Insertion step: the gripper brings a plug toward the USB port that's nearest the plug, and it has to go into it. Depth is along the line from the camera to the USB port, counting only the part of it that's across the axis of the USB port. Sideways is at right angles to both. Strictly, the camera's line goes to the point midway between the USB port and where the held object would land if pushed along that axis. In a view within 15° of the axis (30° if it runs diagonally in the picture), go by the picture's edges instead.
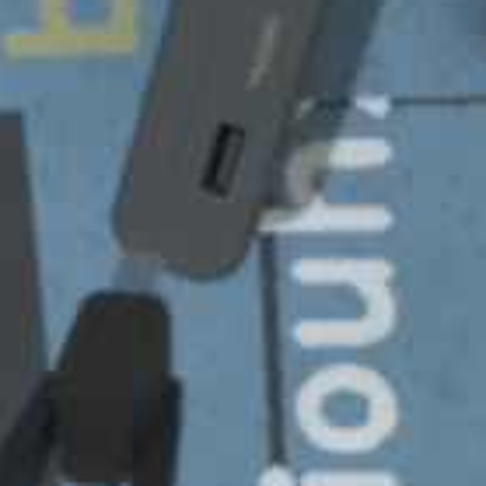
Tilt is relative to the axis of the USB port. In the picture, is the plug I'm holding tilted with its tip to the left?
Yes

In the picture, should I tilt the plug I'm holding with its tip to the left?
No

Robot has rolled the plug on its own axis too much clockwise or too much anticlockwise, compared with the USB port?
anticlockwise

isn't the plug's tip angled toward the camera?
yes

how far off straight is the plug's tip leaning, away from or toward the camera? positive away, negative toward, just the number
-6°

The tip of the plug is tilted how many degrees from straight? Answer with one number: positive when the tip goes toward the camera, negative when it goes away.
+6°

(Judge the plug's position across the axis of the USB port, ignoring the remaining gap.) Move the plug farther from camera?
Yes

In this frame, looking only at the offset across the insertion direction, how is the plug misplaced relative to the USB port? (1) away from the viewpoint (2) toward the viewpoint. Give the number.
2
